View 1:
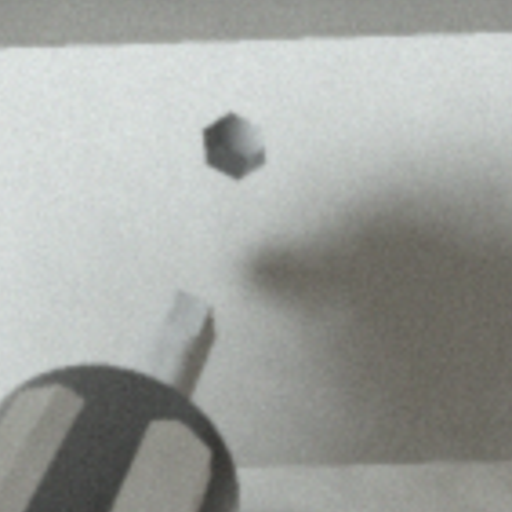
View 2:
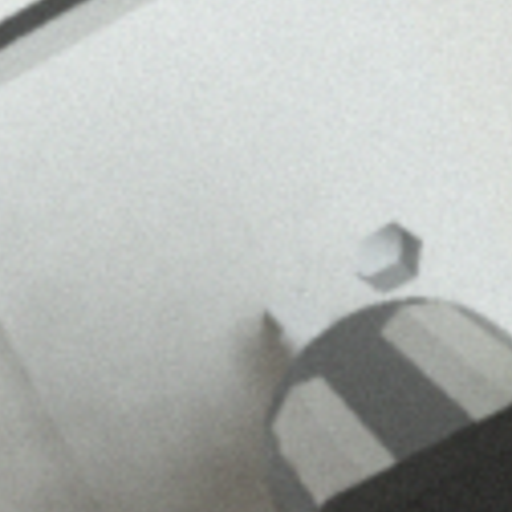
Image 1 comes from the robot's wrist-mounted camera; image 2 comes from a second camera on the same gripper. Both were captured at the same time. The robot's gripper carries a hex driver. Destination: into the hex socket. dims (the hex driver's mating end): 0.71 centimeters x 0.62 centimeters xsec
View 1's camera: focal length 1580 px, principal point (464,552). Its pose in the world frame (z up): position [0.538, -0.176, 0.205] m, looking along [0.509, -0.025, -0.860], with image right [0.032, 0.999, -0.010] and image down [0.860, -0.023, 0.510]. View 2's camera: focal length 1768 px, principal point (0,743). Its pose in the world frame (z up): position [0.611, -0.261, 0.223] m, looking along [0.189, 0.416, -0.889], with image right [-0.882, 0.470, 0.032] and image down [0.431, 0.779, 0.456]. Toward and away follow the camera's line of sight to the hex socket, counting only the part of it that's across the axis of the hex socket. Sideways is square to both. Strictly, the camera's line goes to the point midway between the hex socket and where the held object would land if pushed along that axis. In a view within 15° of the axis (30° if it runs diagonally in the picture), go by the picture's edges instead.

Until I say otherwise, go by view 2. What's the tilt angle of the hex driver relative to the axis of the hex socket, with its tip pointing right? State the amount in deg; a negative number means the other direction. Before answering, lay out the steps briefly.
Tip at (292,323)
30 mm back along its center line: (370,406)
If it were straight, that would be at (358,412)
The difference has a component of 12.1 px right
At about 12.09 px/mm, that's 12.1 / 12.09 = 1.0 mm
Its tail end leans asin(1.0 / 30) = 2° that way, so its tip points left
=> -2
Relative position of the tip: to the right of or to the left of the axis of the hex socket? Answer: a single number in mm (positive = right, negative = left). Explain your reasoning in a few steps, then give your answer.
Tip at (292,323), hex socket at (388,258)
Gap along the axis ≈ 17.9 mm
Pushed straight in, it lands at (262,281)
Its miss has a component of 124.2 px left
Scale that way ≈ 9.37 px/mm
Offset = 124.2 / 9.37 = 13.3 mm
=> -13.3
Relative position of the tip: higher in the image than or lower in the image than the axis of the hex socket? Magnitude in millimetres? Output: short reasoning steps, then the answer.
Tip at (292,323), hex socket at (388,258)
Gap along the axis ≈ 17.9 mm
Pushed straight in, it lands at (262,281)
Its miss has a component of 22.9 px toward the bottom of the picture
Scale that way ≈ 9.57 px/mm
Offset = 22.9 / 9.57 = 2.4 mm
=> lower, 2.4 mm
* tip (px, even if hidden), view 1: (184,321)
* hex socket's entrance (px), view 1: (234,146)
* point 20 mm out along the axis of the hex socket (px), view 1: (207,205)
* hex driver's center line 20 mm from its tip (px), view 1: (149,396)
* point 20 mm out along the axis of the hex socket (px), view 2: (436,302)
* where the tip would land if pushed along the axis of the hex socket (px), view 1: (210,260)
